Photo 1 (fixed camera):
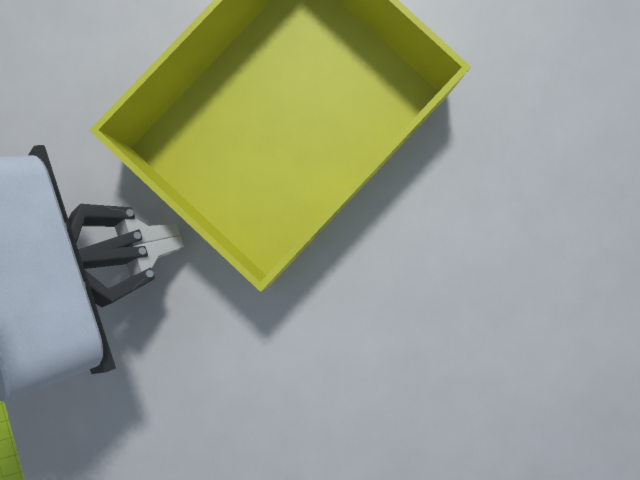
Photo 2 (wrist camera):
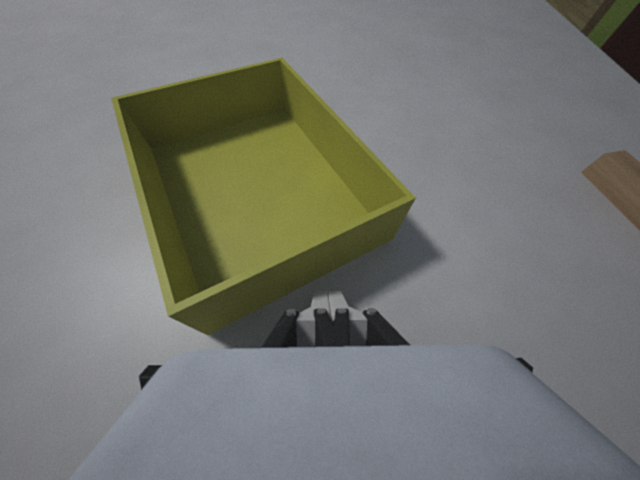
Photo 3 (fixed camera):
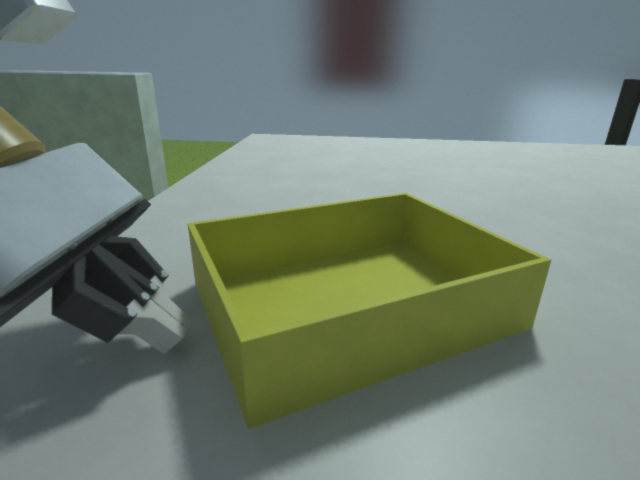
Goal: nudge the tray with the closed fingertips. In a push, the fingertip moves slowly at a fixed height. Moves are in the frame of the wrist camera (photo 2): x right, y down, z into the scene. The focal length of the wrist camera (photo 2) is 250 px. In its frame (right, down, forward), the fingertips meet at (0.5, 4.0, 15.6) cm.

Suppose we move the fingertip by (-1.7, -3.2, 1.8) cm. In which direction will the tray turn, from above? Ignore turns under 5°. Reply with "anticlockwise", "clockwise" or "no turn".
no turn
